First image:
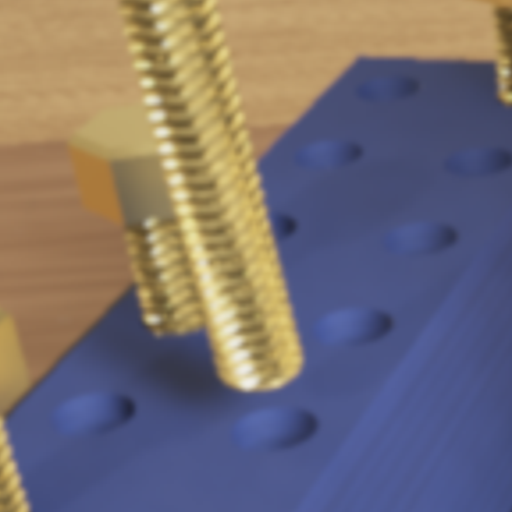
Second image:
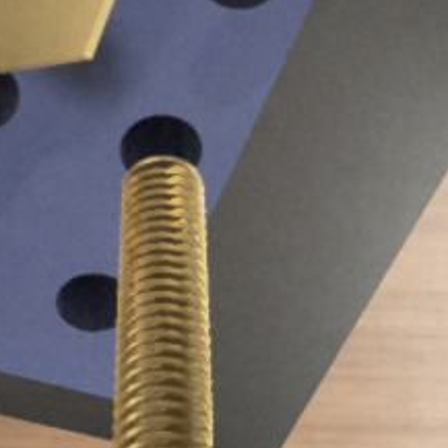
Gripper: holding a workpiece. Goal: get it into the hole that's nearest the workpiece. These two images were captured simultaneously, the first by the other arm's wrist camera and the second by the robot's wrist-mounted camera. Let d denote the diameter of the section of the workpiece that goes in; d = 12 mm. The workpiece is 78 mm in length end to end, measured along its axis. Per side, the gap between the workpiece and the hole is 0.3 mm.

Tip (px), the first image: [262, 368]
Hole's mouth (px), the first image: [274, 429]
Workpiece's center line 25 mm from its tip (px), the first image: [221, 211]
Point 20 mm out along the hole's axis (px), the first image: [248, 301]
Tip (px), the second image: [163, 184]
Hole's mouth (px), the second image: [161, 150]
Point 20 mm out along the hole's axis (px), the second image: [165, 227]
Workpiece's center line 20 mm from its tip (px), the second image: [163, 281]
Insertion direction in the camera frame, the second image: [-0.06, -0.56, 0.82]
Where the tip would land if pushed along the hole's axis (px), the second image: [161, 149]
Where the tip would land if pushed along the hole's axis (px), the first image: [274, 428]
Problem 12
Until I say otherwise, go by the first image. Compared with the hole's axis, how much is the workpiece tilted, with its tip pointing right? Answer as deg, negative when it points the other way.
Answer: +3
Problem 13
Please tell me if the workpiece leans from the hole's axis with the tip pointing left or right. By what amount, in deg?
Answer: 3° right
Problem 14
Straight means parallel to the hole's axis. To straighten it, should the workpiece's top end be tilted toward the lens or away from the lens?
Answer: Away from the lens, 6 degrees.
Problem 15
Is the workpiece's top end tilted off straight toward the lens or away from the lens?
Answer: Toward the lens, 6 degrees.
